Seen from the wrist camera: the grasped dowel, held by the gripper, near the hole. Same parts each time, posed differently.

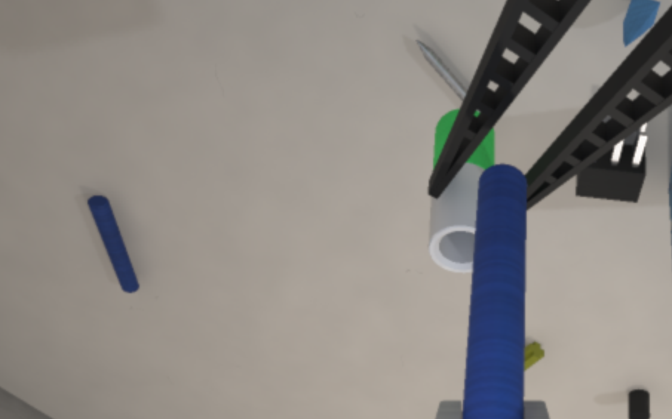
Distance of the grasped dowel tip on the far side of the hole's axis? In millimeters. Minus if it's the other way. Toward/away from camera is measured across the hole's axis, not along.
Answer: -28
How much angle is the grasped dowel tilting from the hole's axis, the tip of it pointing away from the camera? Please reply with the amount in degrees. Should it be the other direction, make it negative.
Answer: +3
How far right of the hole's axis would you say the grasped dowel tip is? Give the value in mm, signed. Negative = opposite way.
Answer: +12
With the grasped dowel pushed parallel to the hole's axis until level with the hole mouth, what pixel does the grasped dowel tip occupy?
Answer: (502, 180)

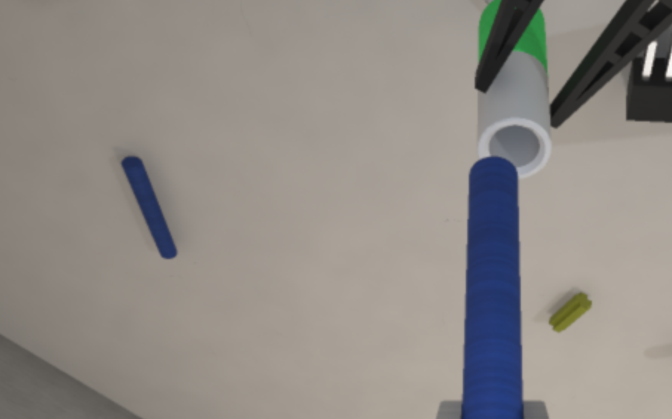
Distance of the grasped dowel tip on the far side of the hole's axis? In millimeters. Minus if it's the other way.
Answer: -3
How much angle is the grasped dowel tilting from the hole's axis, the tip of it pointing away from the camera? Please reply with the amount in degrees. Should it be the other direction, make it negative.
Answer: +3
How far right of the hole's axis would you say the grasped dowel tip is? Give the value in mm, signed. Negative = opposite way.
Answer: -6
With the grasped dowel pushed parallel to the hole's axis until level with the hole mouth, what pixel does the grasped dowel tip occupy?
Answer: (493, 143)

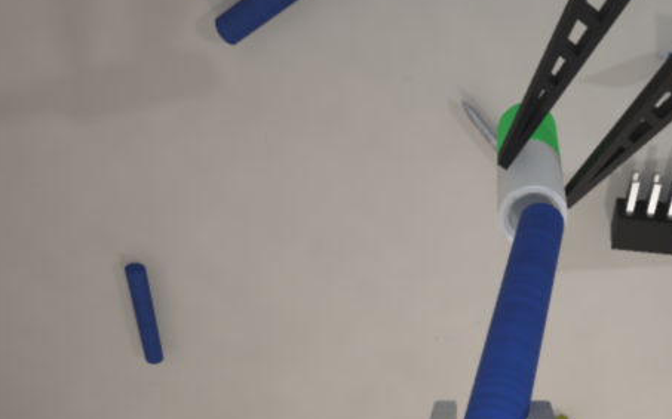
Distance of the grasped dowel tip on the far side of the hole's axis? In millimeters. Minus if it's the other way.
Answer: -2
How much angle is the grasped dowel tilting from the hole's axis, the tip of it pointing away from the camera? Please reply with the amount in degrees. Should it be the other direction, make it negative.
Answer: +2
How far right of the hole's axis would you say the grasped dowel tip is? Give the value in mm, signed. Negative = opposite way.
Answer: +3
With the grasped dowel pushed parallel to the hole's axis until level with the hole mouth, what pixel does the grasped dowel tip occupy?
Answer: (541, 211)

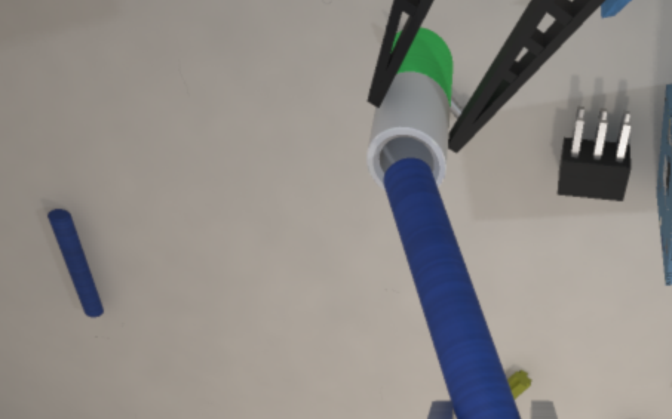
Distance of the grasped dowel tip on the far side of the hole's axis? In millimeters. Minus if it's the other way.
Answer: +2
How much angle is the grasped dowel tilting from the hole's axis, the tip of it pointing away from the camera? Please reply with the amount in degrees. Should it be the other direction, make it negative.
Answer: -4
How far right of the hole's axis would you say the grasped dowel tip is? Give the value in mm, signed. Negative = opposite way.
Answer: 0
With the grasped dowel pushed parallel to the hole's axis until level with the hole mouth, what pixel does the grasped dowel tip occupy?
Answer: (407, 171)

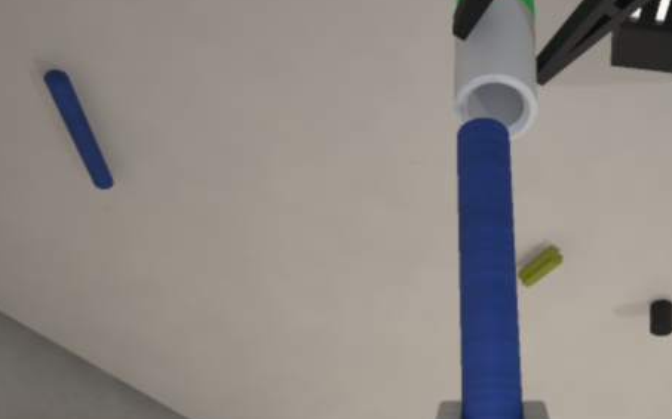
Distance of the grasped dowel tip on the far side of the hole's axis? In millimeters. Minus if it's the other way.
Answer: +1
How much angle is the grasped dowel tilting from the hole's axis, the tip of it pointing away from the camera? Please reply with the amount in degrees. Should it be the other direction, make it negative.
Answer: -2
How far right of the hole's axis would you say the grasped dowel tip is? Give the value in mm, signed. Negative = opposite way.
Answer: -3
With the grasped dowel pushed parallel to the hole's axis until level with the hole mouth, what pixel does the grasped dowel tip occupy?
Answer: (483, 116)

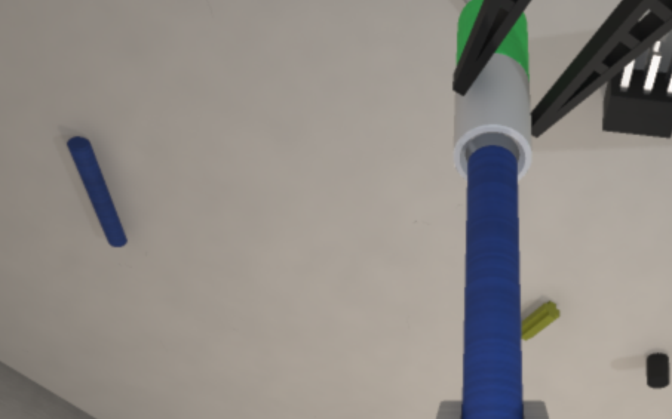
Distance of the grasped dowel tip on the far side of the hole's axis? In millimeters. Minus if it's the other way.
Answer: 0
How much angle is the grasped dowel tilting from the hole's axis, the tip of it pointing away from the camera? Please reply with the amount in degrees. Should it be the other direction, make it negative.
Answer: 0
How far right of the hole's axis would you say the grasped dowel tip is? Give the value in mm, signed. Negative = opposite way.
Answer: 0
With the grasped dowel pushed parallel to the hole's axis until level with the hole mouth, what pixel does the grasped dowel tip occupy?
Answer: (492, 159)

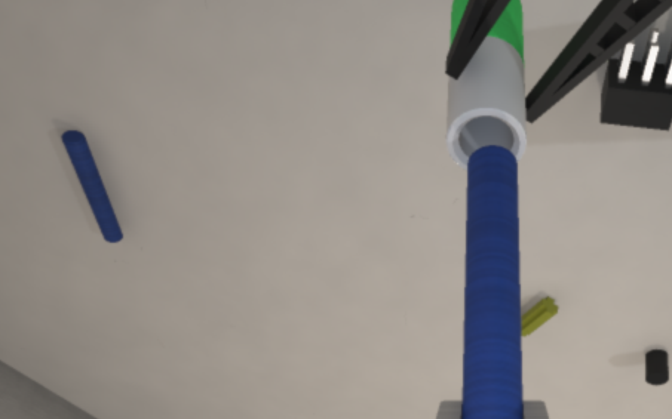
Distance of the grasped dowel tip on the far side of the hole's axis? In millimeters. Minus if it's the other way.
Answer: +4
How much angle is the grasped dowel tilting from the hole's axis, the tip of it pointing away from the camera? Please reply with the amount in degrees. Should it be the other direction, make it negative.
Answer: 0
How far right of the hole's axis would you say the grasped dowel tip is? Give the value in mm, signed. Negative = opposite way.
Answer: +2
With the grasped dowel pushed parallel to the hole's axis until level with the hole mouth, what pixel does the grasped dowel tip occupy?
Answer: (492, 155)

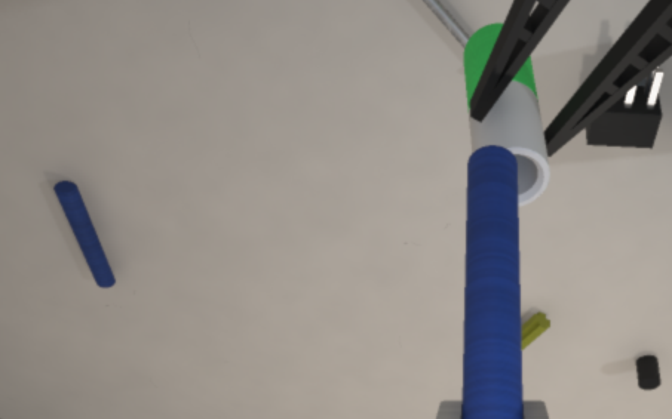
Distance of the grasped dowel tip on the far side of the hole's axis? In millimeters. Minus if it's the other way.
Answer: -9
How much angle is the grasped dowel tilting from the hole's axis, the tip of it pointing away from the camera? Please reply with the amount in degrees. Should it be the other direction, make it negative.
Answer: -1
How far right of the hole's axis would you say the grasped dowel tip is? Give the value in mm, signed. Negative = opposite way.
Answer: -5
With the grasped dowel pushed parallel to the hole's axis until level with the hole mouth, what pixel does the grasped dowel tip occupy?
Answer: (491, 157)
